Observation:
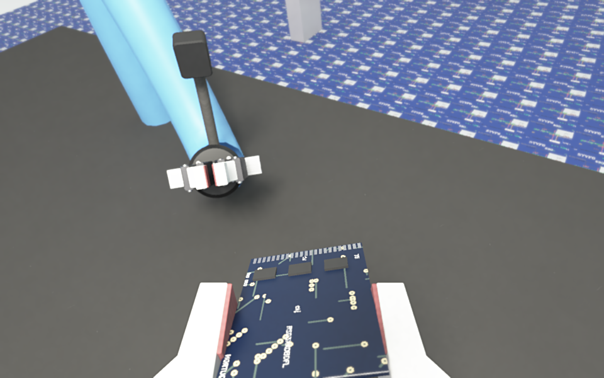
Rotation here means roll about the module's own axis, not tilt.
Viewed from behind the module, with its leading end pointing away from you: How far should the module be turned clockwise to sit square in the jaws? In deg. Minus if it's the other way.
12
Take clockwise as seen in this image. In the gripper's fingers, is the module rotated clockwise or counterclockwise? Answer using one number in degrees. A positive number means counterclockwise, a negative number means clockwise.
12
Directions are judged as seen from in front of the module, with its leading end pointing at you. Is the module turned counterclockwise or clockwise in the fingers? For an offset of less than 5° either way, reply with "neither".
clockwise
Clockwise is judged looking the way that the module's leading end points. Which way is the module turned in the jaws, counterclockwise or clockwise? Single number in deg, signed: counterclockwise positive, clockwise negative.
12
